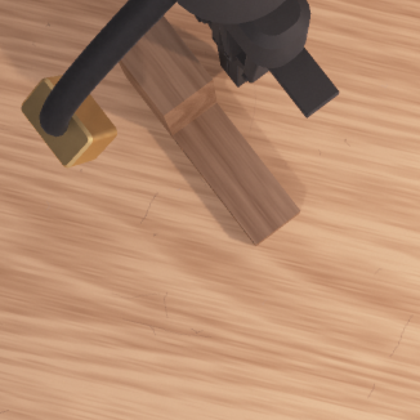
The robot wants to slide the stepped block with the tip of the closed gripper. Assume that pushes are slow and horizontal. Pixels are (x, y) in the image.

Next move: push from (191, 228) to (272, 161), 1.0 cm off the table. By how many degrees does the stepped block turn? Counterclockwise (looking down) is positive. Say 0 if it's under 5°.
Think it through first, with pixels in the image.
In the image, it goes mostly right.
The center of mass is at (184, 103). Projected to the push's height, it's at (187, 109).
The push's line passes below the center of mass.
Pushing right, below the center of mass, turns it counterclockwise.
Answer: 33
